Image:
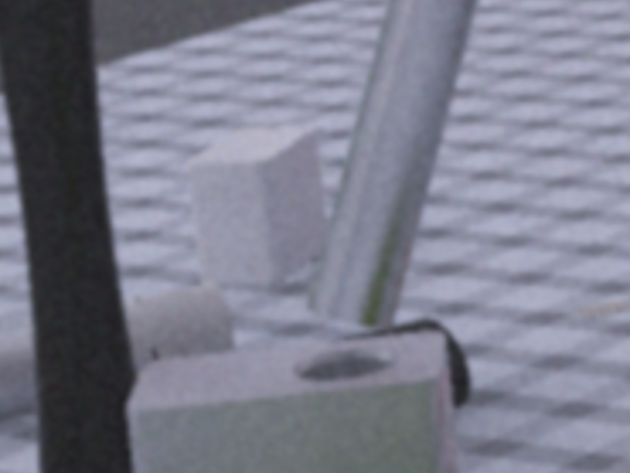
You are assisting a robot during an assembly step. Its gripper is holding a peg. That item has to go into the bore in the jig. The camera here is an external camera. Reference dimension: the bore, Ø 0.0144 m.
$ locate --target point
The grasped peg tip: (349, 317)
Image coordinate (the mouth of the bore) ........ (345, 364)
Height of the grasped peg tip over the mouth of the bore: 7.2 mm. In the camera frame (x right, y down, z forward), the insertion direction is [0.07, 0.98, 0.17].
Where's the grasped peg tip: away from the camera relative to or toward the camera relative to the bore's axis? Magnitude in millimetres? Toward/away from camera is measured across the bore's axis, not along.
Away, 1.2 mm

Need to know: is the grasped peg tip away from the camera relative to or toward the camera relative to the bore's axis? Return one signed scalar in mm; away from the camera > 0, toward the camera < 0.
1.2

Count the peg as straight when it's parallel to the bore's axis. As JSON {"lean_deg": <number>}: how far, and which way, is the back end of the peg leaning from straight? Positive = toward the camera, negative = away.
{"lean_deg": -7}

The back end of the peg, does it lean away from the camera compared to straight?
Yes

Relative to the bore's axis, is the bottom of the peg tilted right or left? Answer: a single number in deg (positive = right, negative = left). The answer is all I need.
-20

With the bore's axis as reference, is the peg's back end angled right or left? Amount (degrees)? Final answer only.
Right, 20°

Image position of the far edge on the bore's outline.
(343, 351)

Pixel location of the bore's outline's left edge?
(299, 370)

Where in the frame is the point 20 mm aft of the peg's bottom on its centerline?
(381, 196)

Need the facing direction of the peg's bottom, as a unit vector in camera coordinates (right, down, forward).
[-0.25, 0.97, -0.03]

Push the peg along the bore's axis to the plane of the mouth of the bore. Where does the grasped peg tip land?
(354, 361)

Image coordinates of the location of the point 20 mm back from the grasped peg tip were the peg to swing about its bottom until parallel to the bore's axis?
(336, 196)

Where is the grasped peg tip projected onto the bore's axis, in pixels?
(340, 320)

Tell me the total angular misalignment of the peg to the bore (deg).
22°

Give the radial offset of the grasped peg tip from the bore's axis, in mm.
1.9 mm
